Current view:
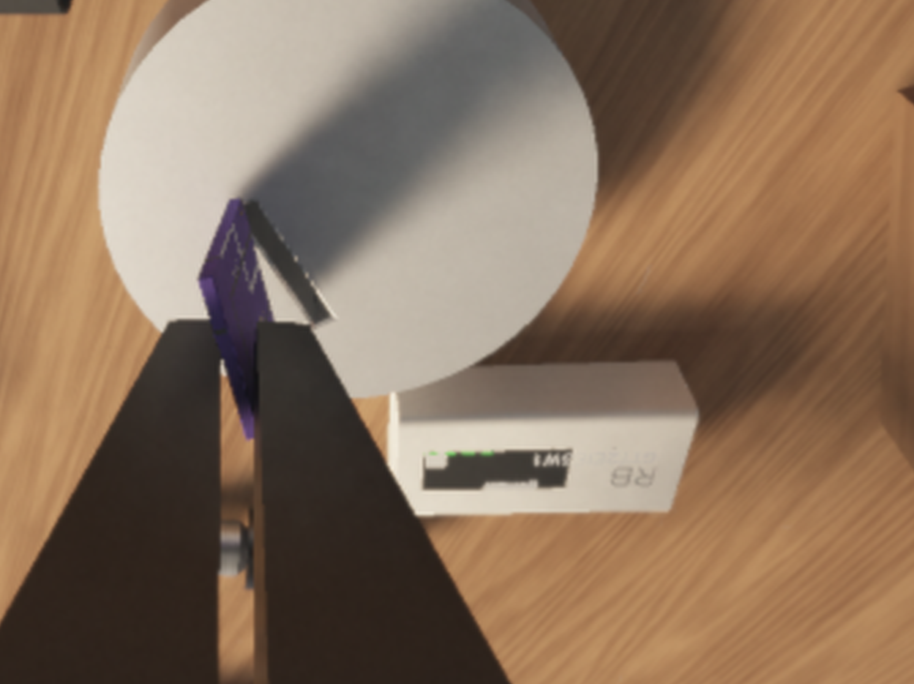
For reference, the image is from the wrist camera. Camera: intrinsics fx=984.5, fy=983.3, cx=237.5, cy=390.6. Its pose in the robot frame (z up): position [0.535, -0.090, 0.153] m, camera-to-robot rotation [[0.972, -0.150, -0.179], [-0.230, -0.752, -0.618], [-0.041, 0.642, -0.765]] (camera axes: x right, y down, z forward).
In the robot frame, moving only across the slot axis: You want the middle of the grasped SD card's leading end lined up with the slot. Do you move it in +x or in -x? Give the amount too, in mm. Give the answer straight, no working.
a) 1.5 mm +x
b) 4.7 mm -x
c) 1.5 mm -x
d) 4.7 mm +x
d
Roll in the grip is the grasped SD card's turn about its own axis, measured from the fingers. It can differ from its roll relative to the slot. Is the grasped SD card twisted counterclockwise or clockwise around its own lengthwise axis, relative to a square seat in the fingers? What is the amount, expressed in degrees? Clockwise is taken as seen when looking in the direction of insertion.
18° counterclockwise
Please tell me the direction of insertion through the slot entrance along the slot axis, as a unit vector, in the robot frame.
[0.00, 0.00, -1.00]
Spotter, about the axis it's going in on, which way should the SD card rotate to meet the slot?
Counterclockwise
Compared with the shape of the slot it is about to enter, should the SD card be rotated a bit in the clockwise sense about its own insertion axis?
No
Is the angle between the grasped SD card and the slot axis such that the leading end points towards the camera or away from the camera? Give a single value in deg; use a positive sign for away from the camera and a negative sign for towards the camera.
+11
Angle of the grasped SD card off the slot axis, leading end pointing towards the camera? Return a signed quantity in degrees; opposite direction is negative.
-11
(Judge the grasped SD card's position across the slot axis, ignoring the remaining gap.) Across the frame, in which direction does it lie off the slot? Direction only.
left
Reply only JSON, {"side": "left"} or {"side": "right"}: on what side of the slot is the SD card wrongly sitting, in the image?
{"side": "left"}
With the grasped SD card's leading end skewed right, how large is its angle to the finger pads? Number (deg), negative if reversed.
+8
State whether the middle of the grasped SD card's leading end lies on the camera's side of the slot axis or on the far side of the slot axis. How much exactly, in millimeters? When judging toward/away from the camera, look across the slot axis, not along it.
0.9 mm to the camera's side
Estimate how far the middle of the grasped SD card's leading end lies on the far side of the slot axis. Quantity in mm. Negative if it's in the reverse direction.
-0.9
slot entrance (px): [286, 266]
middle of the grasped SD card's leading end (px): [254, 270]
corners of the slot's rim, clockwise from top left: [235, 211], [254, 201], [333, 318], [315, 326]
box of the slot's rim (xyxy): [235, 201, 333, 326]
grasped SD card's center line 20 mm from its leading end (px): [240, 323]
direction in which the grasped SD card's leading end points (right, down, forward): [0.11, -0.48, 0.87]
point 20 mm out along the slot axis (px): [285, 342]
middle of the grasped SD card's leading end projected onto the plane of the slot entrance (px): [255, 261]
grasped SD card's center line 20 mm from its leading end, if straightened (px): [250, 347]
